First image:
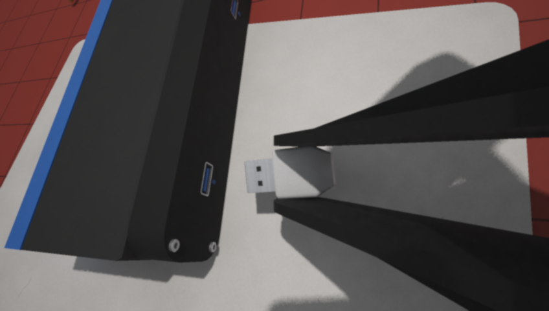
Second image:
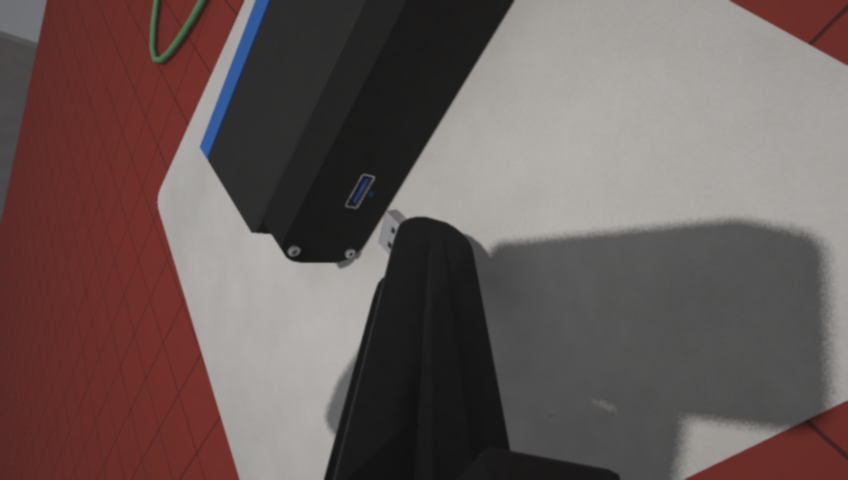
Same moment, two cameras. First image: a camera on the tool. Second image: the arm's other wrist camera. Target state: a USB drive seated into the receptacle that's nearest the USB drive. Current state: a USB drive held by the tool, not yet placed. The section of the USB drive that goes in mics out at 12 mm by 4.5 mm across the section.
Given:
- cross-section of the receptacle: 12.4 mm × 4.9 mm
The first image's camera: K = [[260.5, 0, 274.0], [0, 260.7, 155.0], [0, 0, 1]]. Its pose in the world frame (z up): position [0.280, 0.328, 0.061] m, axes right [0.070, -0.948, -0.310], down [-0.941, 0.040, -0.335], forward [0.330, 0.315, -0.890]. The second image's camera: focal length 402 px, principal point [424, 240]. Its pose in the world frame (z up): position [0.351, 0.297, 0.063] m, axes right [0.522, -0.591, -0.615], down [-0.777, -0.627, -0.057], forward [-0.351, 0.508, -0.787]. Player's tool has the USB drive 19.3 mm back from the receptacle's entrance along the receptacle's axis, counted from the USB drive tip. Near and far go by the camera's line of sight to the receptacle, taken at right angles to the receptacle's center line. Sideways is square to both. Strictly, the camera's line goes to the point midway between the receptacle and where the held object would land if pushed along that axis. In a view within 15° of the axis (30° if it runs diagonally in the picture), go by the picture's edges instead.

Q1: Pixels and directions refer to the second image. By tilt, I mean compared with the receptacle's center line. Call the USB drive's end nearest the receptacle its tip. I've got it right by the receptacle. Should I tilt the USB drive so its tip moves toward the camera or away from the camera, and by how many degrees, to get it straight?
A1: Tip toward the camera, 4°
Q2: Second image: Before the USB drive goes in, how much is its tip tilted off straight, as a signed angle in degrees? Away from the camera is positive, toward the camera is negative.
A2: +4°
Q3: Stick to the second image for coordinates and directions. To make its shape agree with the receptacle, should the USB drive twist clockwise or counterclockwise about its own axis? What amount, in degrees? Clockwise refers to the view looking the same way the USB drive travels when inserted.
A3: Clockwise, 20 degrees
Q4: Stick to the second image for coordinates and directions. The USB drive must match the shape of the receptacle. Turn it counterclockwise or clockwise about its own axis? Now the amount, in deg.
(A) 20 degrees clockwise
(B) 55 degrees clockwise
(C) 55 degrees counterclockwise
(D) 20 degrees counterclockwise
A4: A
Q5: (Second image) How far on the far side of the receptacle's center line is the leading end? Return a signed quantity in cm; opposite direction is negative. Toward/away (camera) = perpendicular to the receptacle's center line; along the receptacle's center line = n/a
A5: -0.18
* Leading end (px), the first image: [248, 176]
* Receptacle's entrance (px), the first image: [207, 179]
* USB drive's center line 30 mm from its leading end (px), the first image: [327, 169]
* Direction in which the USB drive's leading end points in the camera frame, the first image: [-0.94, 0.11, 0.33]
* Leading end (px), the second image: [387, 225]
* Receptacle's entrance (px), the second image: [359, 191]
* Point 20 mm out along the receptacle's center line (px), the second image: [392, 228]
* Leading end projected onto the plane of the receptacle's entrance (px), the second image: [355, 190]
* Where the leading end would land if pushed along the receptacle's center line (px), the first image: [204, 177]
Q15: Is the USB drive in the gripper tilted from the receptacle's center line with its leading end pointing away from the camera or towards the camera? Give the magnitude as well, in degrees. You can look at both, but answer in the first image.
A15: Away, 1 degree
